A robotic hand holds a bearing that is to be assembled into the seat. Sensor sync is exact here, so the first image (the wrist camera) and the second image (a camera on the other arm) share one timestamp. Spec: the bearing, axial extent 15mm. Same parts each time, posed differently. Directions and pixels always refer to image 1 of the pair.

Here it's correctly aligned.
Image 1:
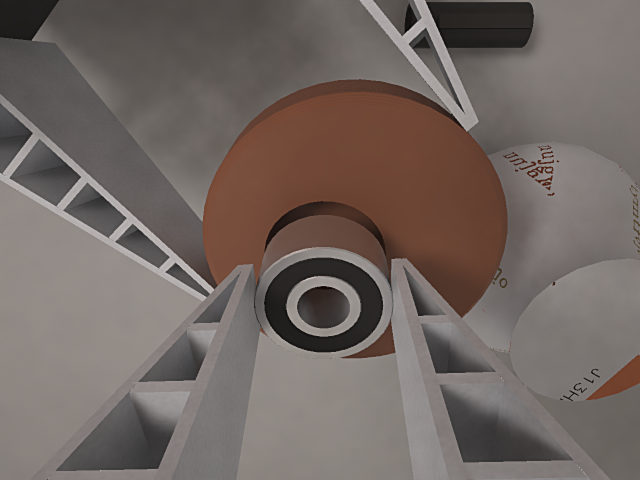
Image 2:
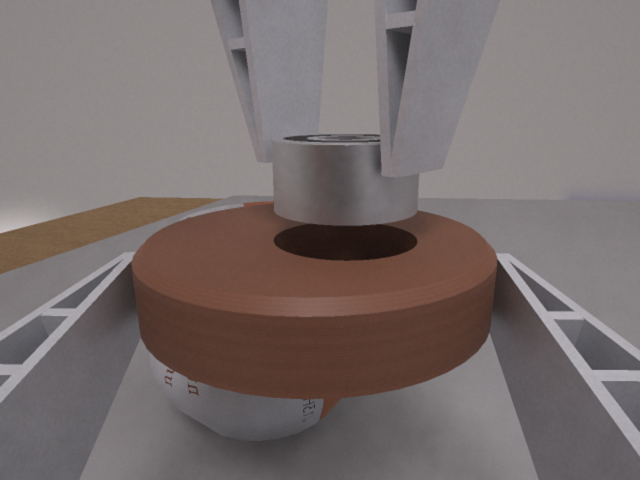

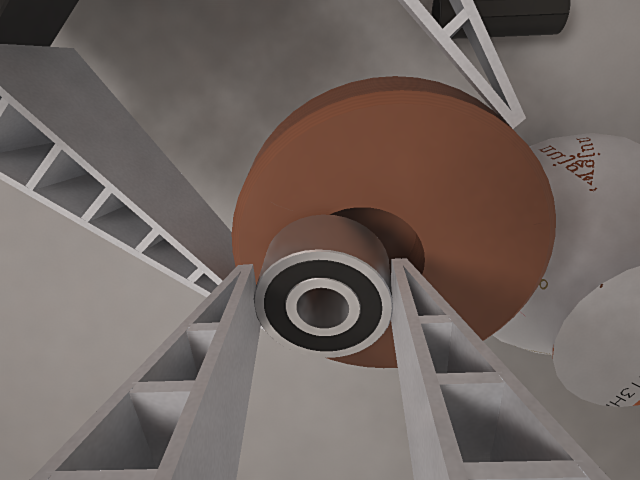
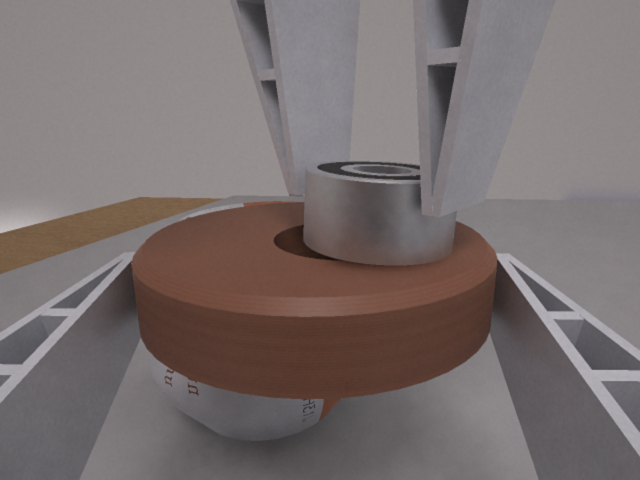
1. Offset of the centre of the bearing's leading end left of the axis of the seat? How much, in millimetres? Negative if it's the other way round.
+8.2
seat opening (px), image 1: x=360, y=264
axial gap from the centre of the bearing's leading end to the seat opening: 0.8 mm

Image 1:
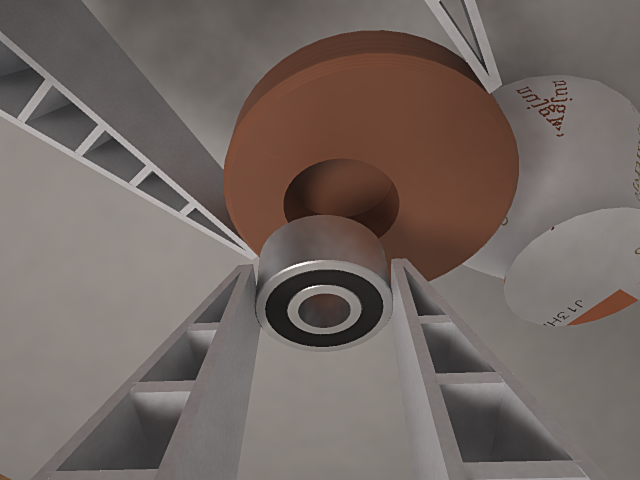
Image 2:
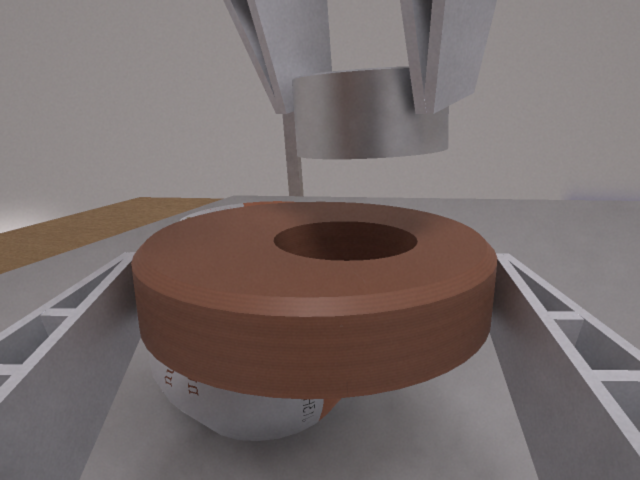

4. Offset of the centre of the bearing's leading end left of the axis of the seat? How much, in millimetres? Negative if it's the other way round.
+4.9
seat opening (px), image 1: x=341, y=207
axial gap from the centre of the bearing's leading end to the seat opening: 19.0 mm

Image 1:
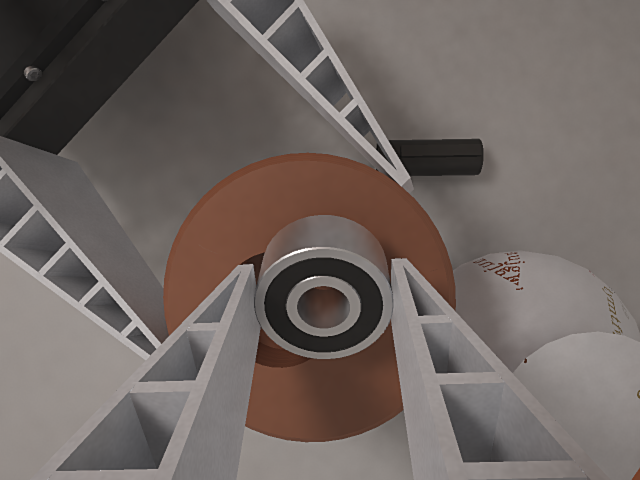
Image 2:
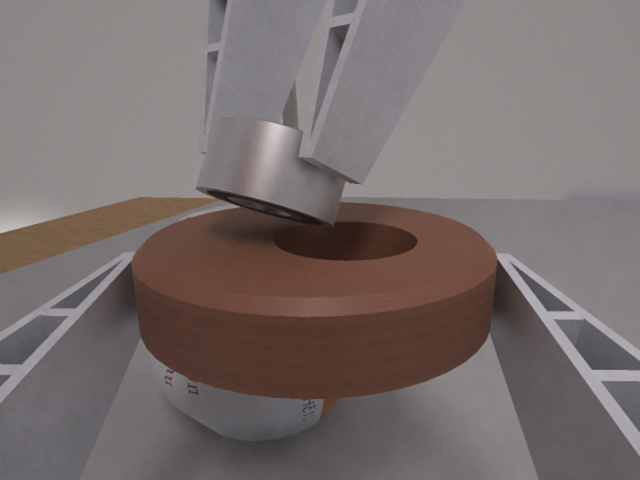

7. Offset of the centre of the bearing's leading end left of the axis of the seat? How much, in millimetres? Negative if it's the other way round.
-12.8
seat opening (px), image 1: x=277, y=310
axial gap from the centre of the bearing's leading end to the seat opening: 6.5 mm

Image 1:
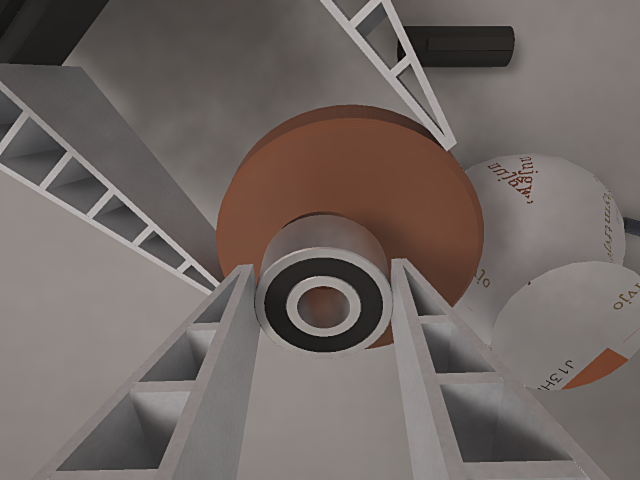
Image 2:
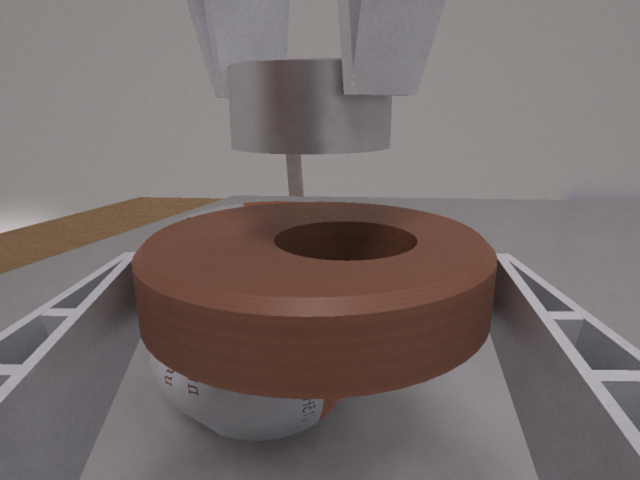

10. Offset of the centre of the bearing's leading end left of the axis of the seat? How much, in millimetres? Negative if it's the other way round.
-0.3
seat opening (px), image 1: x=323, y=259
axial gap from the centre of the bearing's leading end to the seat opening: 20.3 mm

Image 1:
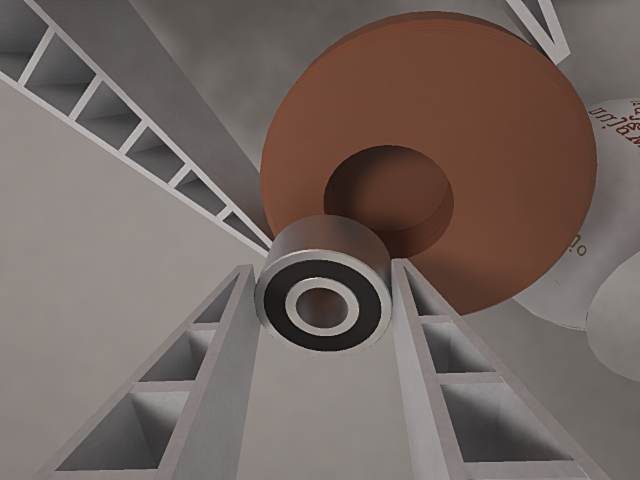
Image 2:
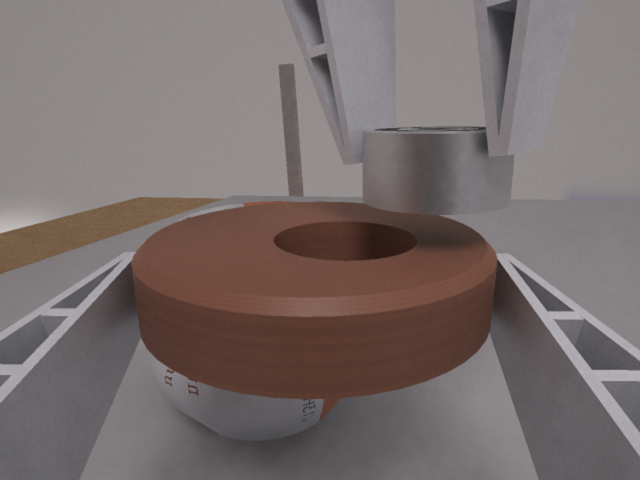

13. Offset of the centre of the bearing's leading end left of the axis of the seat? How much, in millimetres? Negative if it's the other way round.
+11.9
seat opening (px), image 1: x=387, y=206
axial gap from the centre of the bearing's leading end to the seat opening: 8.4 mm
